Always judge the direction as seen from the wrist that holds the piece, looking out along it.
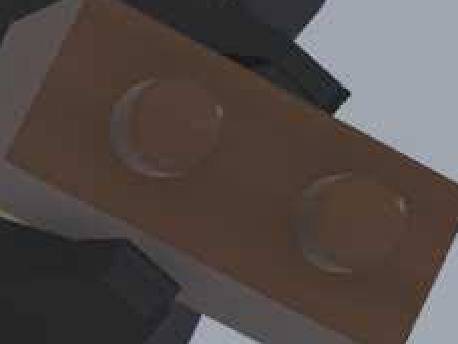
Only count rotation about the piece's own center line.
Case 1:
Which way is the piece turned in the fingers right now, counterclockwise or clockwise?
Clockwise

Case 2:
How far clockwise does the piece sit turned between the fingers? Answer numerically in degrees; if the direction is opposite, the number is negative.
+14
